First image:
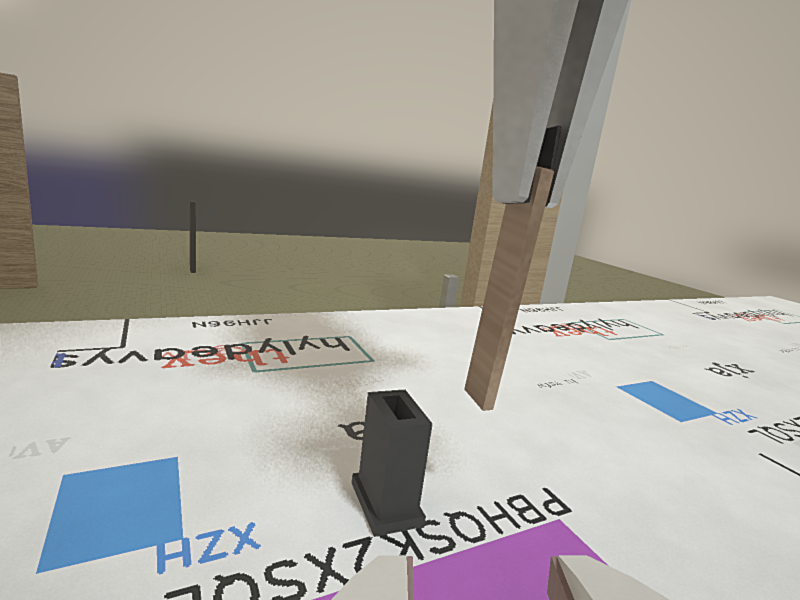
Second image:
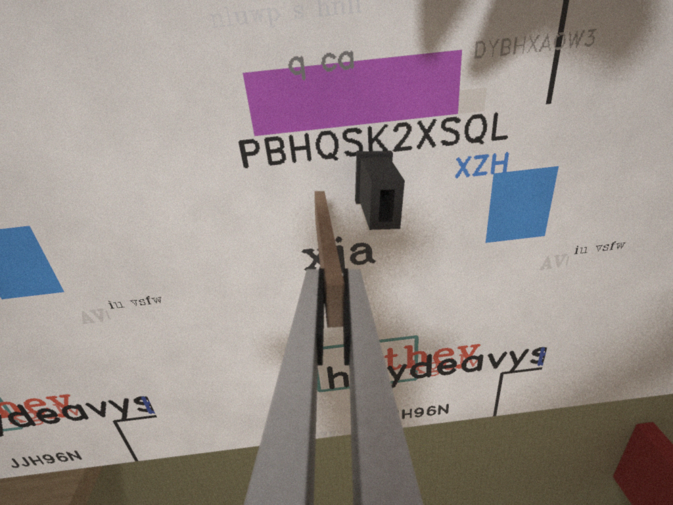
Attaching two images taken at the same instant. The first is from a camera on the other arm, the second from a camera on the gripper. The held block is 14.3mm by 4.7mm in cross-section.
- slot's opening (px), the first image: (398, 407)
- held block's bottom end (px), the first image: (477, 400)
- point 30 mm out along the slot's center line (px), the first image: (408, 328)
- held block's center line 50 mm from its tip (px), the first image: (507, 276)
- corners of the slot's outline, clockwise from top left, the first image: (381, 396), (399, 395), (416, 418), (397, 420)
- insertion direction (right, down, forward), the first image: [-0.12, 0.95, 0.27]
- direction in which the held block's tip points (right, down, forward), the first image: [-0.14, 0.93, 0.35]
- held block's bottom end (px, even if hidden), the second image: (319, 205)
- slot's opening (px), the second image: (386, 206)
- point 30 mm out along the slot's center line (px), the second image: (400, 235)
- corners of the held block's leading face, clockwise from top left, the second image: (315, 191), (323, 191), (323, 218), (316, 219)
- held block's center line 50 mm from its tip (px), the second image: (326, 250)
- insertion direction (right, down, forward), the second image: [-0.08, -0.50, 0.86]
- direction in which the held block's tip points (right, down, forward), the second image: [-0.08, -0.42, 0.90]
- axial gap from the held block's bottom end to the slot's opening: 0.001 m
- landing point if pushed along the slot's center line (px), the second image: (319, 204)
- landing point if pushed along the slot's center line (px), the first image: (477, 402)
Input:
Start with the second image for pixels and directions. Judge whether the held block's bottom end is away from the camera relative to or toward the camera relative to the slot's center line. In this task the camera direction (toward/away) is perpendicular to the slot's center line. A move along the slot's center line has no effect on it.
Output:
toward
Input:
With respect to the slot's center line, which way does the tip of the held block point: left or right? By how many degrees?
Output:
left, 2°
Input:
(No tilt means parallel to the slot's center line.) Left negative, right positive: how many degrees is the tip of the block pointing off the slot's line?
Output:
-2°
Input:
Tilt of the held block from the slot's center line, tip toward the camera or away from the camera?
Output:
away
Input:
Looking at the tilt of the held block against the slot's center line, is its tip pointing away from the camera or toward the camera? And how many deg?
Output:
away, 5°
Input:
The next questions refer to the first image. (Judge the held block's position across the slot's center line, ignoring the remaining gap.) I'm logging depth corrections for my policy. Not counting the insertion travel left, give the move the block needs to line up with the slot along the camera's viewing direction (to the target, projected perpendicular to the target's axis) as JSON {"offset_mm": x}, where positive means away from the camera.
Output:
{"offset_mm": -15}
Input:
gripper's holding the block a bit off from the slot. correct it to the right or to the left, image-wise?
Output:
to the left
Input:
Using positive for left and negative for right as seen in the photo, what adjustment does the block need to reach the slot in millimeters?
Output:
+28 mm
